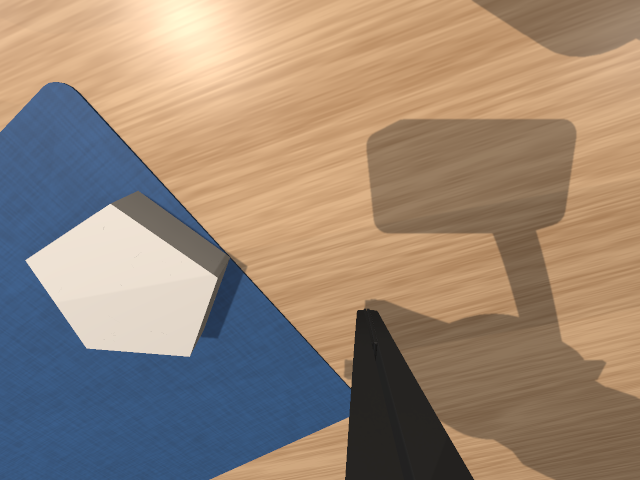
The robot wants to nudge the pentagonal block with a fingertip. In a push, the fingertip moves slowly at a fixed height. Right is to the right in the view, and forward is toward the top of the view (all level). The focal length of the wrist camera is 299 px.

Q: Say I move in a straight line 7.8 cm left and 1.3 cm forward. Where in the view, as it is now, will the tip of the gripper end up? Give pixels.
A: (185, 292)

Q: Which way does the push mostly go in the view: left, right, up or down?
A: left

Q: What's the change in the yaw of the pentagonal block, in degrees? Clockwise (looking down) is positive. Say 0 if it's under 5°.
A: 0

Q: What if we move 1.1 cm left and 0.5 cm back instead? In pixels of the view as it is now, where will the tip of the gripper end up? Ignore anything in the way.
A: (340, 326)

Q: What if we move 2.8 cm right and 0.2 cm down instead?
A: (427, 314)

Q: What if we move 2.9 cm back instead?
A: (362, 366)

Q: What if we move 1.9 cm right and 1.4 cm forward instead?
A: (413, 291)

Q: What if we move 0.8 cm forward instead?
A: (367, 302)
